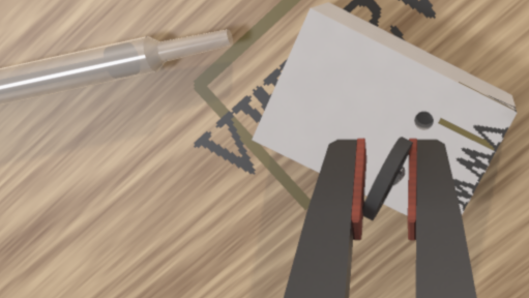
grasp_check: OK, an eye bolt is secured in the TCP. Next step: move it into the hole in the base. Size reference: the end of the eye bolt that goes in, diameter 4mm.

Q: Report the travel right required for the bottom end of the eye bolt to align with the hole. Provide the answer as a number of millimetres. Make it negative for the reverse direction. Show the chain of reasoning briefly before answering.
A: Leading end at (395, 171), hole at (423, 120)
Gap along the axis ≈ 46.9 mm
Pushed straight in, it lands at (412, 123)
Its miss has a component of 11.5 px left
Scale that way ≈ 4.02 px/mm
Offset = 11.5 / 4.02 = 2.9 mm
Answer: 2.9
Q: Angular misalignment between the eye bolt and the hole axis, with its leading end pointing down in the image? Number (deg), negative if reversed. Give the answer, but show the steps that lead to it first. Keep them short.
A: Leading end at (395, 171)
20 mm back along its center line: (383, 181)
If it were straight, that would be at (384, 202)
The difference has a component of 20.6 px up in the image
At about 5.7 px/mm, that's 20.6 / 5.7 = 3.6 mm
Its rear end leans asin(3.6 / 20) = 10° that way, so its leading end points down in the image
Answer: 10
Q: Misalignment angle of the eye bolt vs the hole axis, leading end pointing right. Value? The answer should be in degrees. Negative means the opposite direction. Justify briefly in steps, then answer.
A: Leading end at (395, 171)
20 mm back along its center line: (383, 181)
If it were straight, that would be at (384, 202)
The difference has a component of 0.9 px left
At about 5.91 px/mm, that's 0.9 / 5.91 = 0.2 mm
Its rear end leans asin(0.2 / 20) = 1° that way, so its leading end points right
Answer: 1
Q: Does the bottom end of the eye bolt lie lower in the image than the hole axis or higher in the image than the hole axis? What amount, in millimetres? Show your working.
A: Leading end at (395, 171), hole at (423, 120)
Gap along the axis ≈ 46.9 mm
Pushed straight in, it lands at (412, 123)
Its miss has a component of 2.8 px down in the image
Scale that way ≈ 3.96 px/mm
Offset = 2.8 / 3.96 = 0.7 mm
Answer: lower, 0.7 mm
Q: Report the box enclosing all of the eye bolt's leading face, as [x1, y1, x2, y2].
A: [385, 161, 405, 182]
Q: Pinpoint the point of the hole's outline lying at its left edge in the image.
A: (414, 120)
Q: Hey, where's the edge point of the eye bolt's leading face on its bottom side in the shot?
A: (395, 182)
